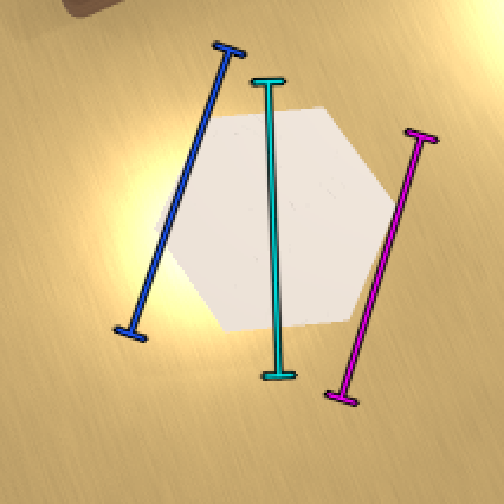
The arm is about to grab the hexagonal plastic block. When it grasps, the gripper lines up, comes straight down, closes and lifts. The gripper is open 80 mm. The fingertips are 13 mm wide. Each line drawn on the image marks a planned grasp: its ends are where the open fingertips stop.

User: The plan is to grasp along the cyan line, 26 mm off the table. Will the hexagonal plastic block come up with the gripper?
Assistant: Yes.
